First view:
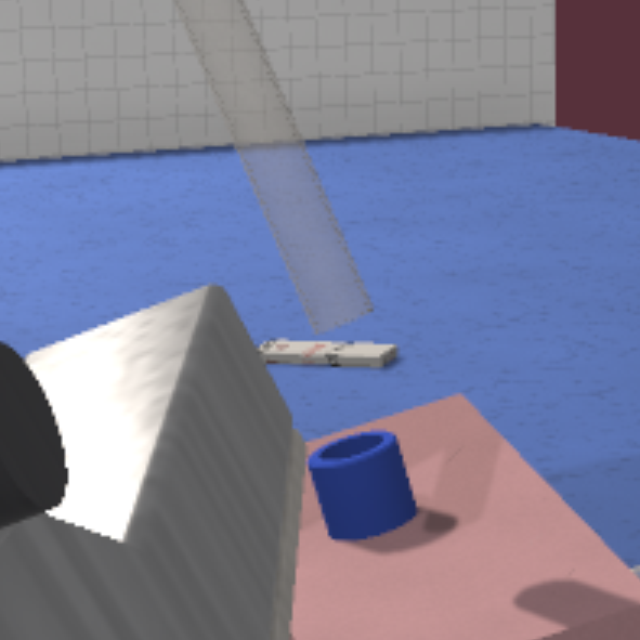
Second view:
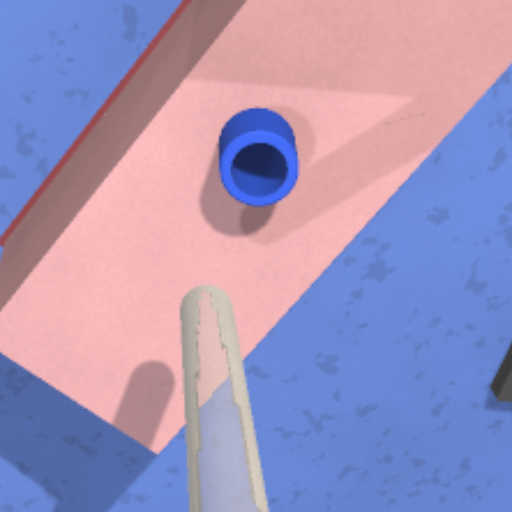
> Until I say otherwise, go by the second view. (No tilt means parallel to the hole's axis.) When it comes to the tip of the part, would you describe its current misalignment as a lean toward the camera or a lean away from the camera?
Away
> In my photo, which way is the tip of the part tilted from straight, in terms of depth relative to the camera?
Away from the camera
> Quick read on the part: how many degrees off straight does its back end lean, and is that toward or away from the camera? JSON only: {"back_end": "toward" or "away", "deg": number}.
{"back_end": "toward", "deg": 11.3}
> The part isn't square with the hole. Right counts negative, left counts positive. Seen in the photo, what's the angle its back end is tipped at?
-2.0°
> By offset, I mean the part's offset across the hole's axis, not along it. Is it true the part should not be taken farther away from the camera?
Yes
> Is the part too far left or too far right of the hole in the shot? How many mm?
Left, 9.5 mm
